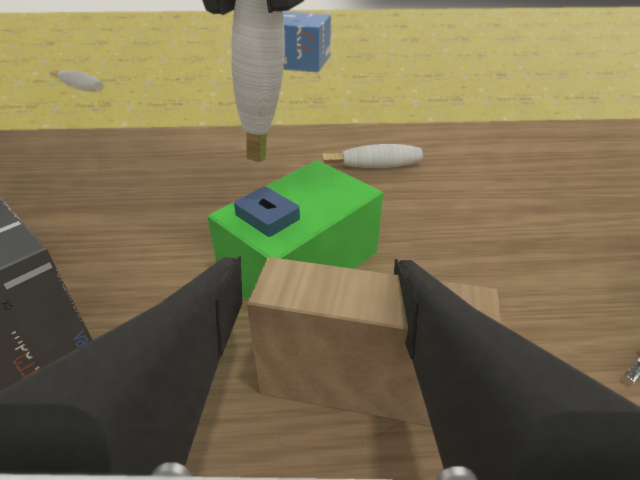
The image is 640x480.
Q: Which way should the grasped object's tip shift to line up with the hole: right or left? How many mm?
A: right, 3 mm

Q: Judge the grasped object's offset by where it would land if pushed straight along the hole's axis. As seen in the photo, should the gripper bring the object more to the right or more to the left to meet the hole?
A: It should bring it more to the right.

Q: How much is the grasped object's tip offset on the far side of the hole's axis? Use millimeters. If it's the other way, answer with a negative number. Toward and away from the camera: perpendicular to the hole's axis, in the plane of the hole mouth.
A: 1

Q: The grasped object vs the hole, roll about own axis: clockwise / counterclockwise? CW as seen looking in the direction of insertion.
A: counterclockwise

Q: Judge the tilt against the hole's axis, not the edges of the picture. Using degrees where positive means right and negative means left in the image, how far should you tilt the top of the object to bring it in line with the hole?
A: -7°

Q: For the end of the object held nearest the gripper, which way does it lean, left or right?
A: right

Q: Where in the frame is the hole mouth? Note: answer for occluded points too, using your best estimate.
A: (266, 204)

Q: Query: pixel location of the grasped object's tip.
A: (254, 158)

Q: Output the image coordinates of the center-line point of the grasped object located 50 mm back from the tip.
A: (258, 19)

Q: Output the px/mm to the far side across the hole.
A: 1.4

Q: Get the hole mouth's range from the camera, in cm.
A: 18.7 cm

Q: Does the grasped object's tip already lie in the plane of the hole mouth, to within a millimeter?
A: no

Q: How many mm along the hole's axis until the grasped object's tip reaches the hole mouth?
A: 21 mm

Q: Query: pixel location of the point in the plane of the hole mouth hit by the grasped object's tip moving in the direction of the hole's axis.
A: (259, 204)

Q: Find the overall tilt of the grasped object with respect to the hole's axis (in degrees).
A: 7°
